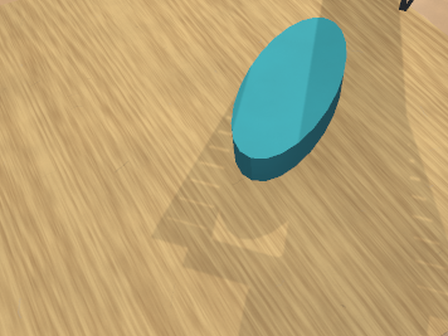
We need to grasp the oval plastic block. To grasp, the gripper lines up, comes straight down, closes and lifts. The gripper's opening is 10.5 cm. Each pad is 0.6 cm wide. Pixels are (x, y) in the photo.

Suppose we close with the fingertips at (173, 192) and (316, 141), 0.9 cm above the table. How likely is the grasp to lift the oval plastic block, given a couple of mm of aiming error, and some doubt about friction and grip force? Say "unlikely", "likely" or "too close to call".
unlikely
